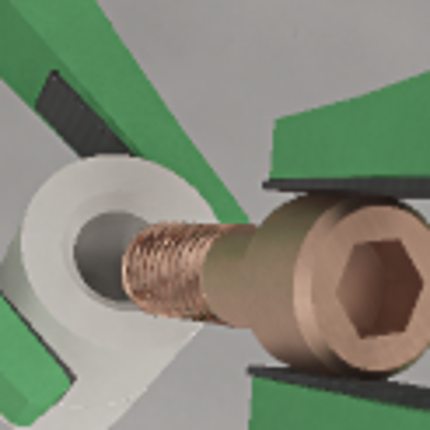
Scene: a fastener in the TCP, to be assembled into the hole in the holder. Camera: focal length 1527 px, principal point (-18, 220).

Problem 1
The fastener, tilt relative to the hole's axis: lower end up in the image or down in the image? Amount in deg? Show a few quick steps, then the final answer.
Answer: Lower end at (161, 268)
30 mm back along its center line: (301, 281)
If it were straight, that would be at (240, 164)
The difference has a component of 100.6 px down in the image
At about 8.63 px/mm, that's 100.6 / 8.63 = 11.7 mm
Its tail end leans asin(11.7 / 30) = 23° that way, so its lower end points up in the image
Answer: up, 23°
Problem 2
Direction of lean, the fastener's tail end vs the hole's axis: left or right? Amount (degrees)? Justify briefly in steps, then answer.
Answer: Lower end at (161, 268)
30 mm back along its center line: (301, 281)
If it were straight, that would be at (240, 164)
The difference has a component of 63.5 px right
At about 9.01 px/mm, that's 63.5 / 9.01 = 7.0 mm
Its tail end leans asin(7.0 / 30) = 13° that way, so its lower end points left
Answer: right, 13°
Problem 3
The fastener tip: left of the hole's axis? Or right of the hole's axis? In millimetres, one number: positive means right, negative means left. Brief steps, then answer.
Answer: Lower end at (161, 268), hole at (125, 250)
Gap along the axis ≈ 7.4 mm
Pushed straight in, it lands at (145, 290)
Its miss has a component of 18.5 px right
Scale that way ≈ 7.52 px/mm
Offset = 18.5 / 7.52 = 2.5 mm
Answer: 2.5
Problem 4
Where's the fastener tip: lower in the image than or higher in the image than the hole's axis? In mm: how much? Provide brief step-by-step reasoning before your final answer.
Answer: Lower end at (161, 268), hole at (125, 250)
Gap along the axis ≈ 7.4 mm
Pushed straight in, it lands at (145, 290)
Its miss has a component of 38.6 px down in the image
Scale that way ≈ 7.18 px/mm
Offset = 38.6 / 7.18 = 5.4 mm
Answer: lower, 5.4 mm
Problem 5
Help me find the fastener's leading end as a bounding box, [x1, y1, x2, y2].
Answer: [120, 222, 201, 315]
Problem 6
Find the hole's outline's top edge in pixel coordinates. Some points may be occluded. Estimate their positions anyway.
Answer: (123, 205)
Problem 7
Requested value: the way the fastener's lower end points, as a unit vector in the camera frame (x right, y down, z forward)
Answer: [-0.39, -0.01, 0.92]
